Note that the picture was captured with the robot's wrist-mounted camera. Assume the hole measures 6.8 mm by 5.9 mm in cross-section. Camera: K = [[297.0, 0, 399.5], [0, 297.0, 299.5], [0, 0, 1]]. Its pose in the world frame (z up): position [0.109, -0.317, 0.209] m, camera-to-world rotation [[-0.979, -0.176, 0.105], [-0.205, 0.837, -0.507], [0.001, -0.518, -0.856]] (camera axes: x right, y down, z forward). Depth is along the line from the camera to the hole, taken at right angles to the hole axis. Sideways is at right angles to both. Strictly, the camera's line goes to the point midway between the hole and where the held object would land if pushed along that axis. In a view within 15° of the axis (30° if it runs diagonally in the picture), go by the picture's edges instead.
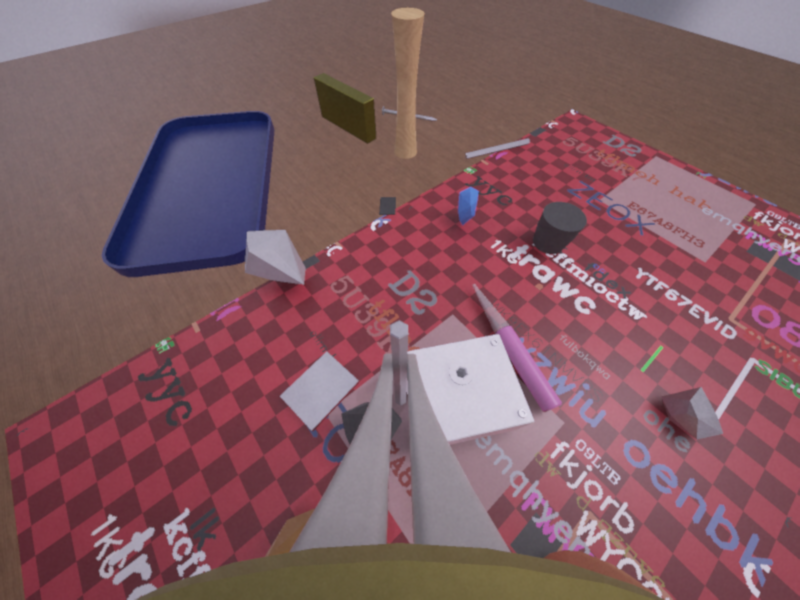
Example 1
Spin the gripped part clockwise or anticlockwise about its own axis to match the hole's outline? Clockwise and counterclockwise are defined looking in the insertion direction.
Anticlockwise

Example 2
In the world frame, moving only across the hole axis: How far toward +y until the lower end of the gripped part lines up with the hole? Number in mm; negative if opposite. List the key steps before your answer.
Move to the right ≈ 27.0 mm, along [-0.98, 0.18, 0.00]
Move further from the camera ≈ 31.1 mm, along [-0.18, -0.98, 0.00]
y: 27.0 × 0.18 + 31.1 × -0.98 = -25.6 mm
Answer: -25.6

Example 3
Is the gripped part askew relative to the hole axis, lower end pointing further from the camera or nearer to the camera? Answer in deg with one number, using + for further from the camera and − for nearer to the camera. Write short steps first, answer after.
If it were straight, the gripped part would be seen about 13° from end-on
It's seen about 14° from end-on
Its rear end leans 14 - 13 = 1° further from the camera, so its lower end points nearer to the camera
Answer: -1

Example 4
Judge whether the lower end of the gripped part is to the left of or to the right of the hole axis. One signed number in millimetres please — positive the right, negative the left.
-27.0

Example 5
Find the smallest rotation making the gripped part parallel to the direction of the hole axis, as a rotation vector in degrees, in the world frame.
[-1, -1, 0]

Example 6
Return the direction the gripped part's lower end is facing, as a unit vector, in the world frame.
[-0.01, 0.02, -1.00]

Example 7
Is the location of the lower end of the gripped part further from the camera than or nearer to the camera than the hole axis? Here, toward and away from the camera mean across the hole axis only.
Nearer

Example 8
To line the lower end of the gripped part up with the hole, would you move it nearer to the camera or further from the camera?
Further

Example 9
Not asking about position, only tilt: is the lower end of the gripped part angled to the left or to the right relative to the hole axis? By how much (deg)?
1° right
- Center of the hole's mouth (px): [461, 372]
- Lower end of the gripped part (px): [400, 399]
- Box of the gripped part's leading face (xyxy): [395, 394, 405, 405]
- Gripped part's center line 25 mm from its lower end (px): [400, 386]
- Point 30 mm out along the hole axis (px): [471, 354]
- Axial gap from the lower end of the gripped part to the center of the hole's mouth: 11.3 mm
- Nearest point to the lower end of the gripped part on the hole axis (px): [464, 366]
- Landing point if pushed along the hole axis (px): [400, 404]
